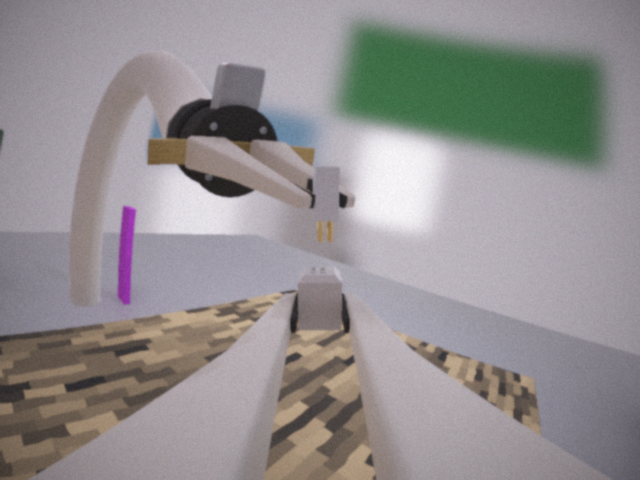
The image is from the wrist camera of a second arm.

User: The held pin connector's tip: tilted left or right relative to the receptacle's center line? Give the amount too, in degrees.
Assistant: 1° left

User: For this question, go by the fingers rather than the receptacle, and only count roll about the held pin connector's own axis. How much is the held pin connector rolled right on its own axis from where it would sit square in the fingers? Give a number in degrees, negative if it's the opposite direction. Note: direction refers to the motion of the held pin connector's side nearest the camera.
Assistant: -28
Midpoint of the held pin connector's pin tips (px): [324, 240]
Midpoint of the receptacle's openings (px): [317, 270]
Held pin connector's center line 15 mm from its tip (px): [325, 199]
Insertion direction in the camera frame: [0.00, 0.99, 0.14]
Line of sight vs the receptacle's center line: 76°
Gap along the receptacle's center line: 10.3 mm
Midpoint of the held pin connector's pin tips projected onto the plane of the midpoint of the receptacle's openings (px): [324, 268]
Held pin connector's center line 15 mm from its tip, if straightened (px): [324, 199]
